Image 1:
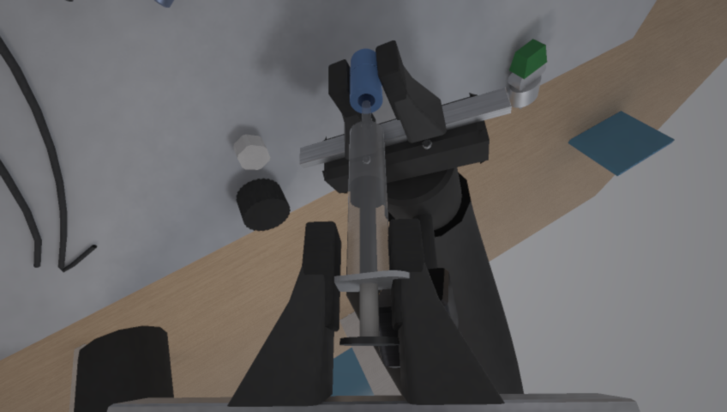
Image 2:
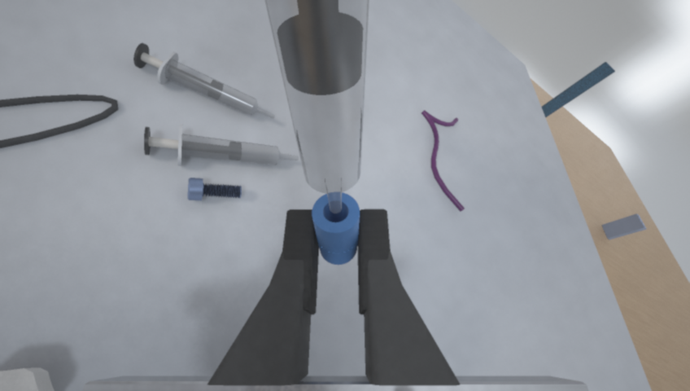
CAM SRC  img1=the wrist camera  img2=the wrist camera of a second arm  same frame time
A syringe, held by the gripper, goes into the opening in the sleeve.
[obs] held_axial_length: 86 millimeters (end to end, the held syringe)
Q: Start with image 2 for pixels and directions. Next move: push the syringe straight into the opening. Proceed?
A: Yes. It's lined up and straight, so push it straight in.
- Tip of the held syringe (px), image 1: [366, 103]
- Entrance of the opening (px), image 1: [366, 100]
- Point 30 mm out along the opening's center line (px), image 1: [367, 161]
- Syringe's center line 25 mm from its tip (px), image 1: [367, 153]
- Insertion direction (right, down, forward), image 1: [-0.01, -0.88, 0.47]
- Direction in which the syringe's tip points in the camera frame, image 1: [-0.01, -0.88, 0.47]
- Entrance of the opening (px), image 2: [335, 211]
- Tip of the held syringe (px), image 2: [335, 208]
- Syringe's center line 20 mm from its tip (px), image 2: [331, 157]
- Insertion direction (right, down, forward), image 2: [0.01, 0.56, 0.83]
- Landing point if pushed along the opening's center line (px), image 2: [335, 211]
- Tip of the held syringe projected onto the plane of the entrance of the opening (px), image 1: [366, 100]
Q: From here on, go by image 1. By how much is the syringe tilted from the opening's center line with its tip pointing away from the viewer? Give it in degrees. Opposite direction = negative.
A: 0
